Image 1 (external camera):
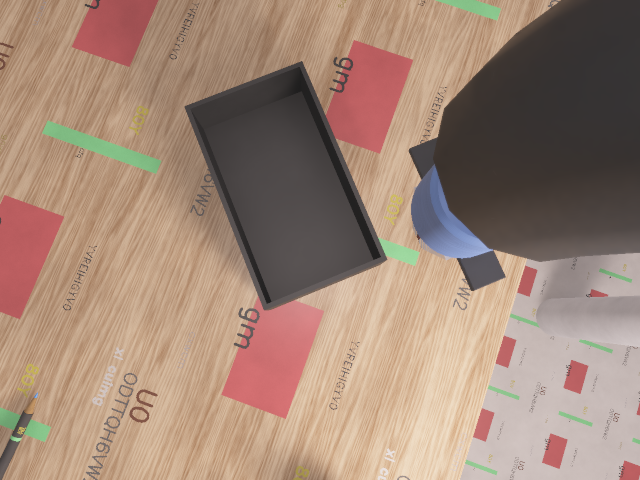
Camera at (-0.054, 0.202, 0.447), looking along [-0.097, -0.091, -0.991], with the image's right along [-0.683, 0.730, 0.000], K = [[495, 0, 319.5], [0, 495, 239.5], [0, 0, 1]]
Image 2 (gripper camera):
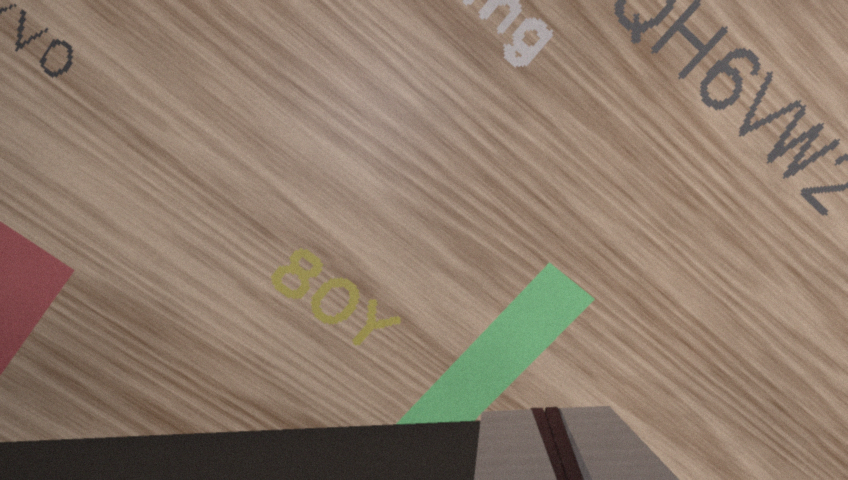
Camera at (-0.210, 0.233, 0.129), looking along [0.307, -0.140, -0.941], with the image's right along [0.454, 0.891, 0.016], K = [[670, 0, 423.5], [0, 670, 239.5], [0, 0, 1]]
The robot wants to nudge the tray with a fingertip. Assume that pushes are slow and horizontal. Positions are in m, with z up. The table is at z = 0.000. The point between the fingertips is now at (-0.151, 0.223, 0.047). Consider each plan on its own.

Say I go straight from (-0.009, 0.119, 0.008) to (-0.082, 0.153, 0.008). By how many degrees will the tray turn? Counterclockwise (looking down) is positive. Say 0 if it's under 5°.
23

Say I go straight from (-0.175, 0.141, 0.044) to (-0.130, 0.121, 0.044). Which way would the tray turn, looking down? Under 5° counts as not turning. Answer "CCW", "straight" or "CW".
straight

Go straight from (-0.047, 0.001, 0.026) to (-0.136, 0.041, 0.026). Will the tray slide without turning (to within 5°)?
No.
